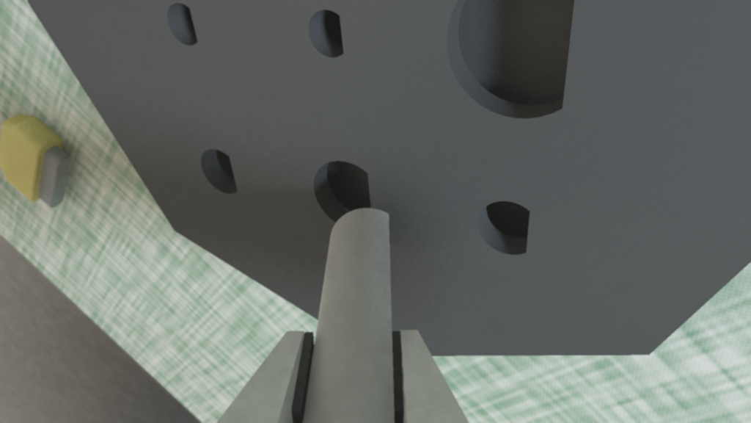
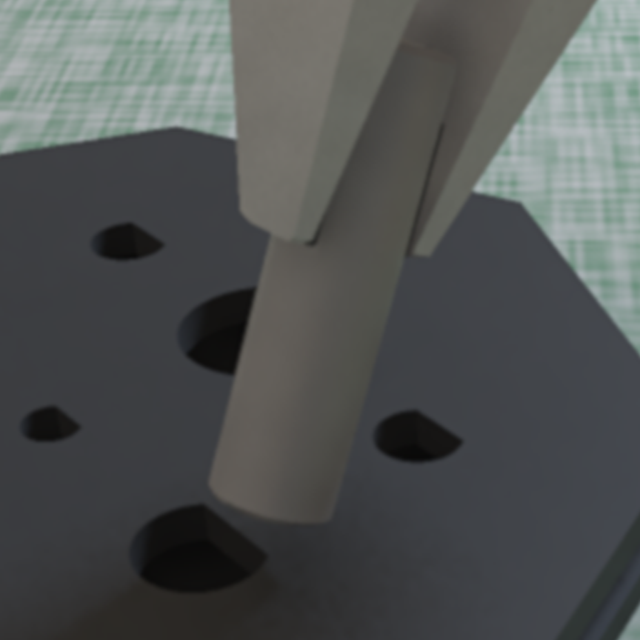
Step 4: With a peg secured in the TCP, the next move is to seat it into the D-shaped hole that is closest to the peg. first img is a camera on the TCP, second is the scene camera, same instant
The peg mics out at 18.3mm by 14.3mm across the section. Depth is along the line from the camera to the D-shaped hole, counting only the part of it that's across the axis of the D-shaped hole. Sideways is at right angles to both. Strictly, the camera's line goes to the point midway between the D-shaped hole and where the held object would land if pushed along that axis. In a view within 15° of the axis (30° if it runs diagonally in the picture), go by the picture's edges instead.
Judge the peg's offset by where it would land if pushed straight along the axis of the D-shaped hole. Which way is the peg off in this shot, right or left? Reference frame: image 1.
It's off to the right.
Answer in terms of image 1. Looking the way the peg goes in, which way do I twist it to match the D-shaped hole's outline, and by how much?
Counterclockwise, 2°
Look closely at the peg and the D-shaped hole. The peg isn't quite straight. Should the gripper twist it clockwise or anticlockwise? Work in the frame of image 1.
anticlockwise
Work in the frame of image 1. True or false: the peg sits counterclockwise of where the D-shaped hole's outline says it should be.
False.
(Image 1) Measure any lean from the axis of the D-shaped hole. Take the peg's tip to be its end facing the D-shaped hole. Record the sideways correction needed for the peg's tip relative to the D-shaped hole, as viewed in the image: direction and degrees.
Right, 17°
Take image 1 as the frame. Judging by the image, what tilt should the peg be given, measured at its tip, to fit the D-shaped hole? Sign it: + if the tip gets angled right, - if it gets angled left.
17°
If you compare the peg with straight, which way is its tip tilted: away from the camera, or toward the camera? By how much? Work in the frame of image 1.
Away from the camera, 20 degrees
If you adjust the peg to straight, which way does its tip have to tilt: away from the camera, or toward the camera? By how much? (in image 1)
Toward the camera, 20 degrees
